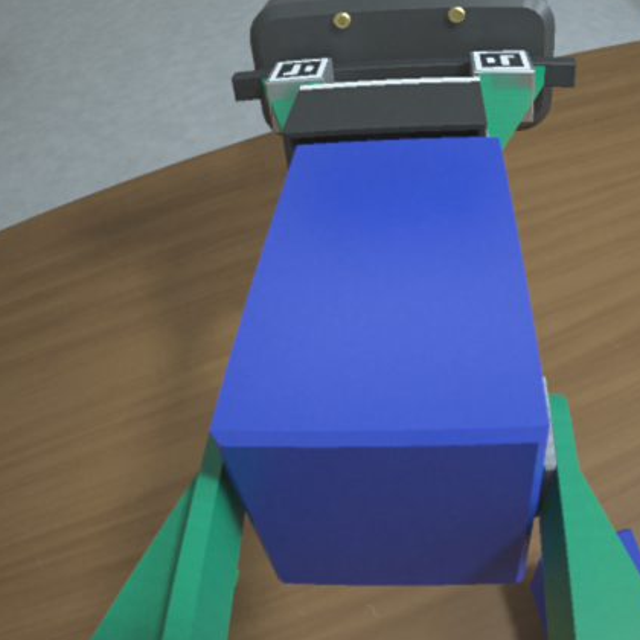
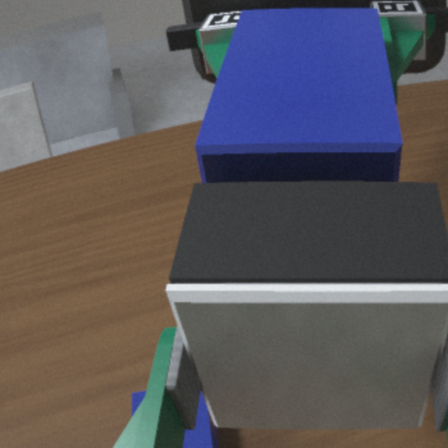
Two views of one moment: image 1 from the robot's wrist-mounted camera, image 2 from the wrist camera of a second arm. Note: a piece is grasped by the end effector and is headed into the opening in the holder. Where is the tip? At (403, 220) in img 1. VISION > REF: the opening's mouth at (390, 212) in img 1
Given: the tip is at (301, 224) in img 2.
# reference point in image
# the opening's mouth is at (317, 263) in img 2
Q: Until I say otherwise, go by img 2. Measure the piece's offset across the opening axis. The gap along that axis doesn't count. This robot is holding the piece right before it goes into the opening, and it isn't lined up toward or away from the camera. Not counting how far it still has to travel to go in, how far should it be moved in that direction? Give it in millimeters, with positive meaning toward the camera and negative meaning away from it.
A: -3 mm
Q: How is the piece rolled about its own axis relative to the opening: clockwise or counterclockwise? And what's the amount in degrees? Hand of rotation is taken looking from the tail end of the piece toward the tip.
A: 0°
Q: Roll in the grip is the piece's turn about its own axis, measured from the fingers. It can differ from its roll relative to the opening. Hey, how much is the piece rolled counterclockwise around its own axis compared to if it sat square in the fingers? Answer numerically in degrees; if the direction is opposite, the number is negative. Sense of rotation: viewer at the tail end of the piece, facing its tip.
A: +4
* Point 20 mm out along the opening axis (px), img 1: (385, 271)
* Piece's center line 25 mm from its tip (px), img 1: (399, 303)
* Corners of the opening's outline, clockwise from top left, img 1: (289, 138), (479, 129), (478, 278), (315, 283)
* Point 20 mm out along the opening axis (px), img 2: (319, 195)
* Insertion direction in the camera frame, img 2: [0.00, 0.75, -0.66]
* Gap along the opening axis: 8 mm
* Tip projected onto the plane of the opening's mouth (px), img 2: (299, 252)
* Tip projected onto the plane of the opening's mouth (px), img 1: (404, 199)
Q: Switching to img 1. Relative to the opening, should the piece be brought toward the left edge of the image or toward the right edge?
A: It should be brought toward the left edge.
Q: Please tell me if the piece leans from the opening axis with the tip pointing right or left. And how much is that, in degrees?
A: 0°
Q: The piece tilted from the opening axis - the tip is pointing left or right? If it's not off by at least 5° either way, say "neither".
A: neither
